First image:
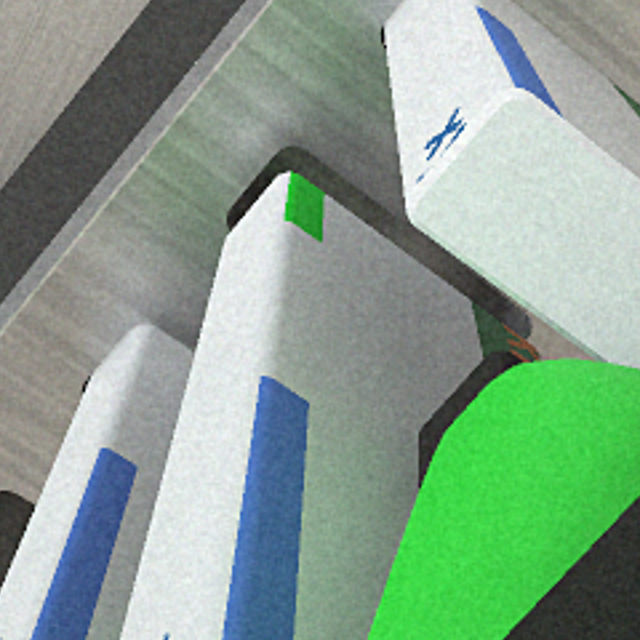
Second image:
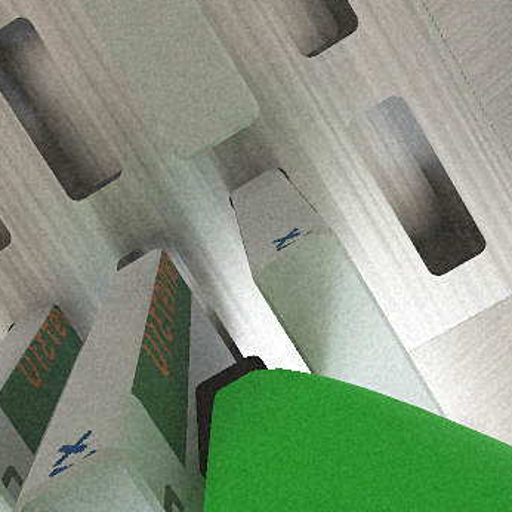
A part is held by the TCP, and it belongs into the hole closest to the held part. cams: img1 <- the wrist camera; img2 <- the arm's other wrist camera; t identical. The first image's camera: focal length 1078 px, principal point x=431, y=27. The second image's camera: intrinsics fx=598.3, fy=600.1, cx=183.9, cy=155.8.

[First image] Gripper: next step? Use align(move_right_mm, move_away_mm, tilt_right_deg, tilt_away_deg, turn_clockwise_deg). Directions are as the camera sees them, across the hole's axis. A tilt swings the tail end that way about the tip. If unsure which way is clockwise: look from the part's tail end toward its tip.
align(-0.1, 0.0, 0, 0, 0)

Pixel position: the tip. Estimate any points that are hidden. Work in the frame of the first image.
x=385, y=300

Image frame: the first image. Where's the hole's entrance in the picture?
x=383, y=274

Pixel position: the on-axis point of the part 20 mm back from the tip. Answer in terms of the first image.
x=392, y=413

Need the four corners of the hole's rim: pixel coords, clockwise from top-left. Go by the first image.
x=288, y=137, x=541, y=324, x=470, y=401, x=217, y=222

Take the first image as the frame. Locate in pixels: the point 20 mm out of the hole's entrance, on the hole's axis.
x=389, y=376

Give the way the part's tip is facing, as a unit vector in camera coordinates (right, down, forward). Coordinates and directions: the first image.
[-0.07, -0.24, 0.97]

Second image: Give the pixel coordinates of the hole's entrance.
x=186, y=322

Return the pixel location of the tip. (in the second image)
x=185, y=335

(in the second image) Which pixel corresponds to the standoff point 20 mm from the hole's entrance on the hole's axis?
x=183, y=371

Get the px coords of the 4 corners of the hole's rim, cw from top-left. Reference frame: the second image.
x=112, y=264, x=164, y=232, x=258, y=379, x=206, y=409

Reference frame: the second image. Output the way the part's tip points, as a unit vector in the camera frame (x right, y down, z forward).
[0.02, -0.13, 0.99]

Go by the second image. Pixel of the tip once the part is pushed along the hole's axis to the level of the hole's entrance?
x=185, y=322

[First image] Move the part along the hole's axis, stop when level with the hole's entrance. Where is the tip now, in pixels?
x=383, y=274
